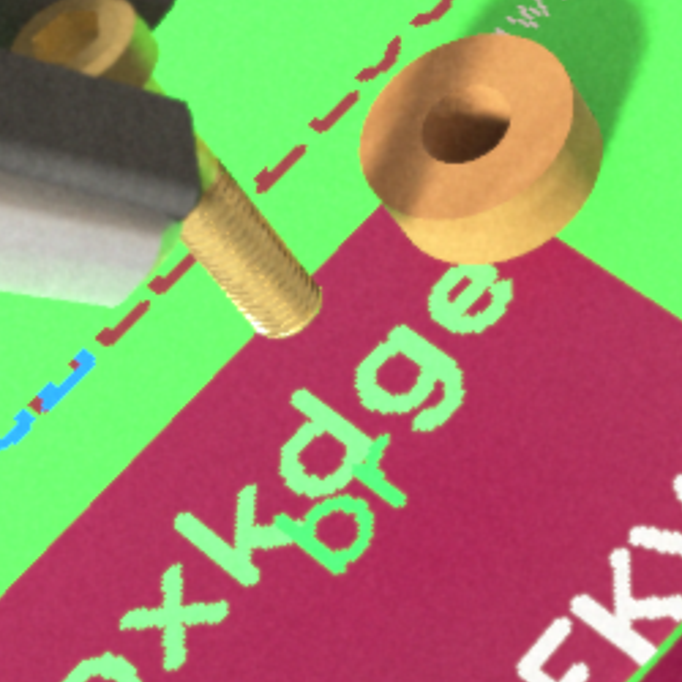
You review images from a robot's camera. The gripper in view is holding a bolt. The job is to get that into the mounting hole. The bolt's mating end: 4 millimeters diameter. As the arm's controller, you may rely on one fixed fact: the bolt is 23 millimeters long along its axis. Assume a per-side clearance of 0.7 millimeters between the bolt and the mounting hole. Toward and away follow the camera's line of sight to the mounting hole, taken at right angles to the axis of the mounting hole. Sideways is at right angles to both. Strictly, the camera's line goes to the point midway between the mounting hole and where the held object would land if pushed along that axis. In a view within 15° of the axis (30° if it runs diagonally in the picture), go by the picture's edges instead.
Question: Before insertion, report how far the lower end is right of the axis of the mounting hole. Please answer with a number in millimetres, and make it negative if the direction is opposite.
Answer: -13.7

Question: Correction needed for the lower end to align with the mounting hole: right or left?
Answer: right

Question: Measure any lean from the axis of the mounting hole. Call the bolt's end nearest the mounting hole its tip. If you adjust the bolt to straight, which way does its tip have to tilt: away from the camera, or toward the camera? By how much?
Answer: Away from the camera, 6 degrees

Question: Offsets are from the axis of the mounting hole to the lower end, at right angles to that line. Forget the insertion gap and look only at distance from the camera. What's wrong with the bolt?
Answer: Too close to the camera.

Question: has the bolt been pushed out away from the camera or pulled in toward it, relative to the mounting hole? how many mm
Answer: pulled in toward the camera, 6.7 mm

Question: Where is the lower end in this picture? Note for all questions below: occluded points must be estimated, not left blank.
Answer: [288, 308]

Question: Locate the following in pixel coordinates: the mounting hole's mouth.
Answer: [466, 124]

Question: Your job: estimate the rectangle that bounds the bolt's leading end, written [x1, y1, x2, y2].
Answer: [253, 278, 324, 339]

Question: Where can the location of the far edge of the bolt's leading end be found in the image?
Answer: [273, 287]

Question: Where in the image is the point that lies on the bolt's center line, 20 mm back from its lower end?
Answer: [97, 73]

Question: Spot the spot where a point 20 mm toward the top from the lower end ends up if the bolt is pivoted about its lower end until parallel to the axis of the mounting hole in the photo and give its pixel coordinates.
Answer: [101, 105]

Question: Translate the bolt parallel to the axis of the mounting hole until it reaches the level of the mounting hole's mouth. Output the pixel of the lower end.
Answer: [321, 344]
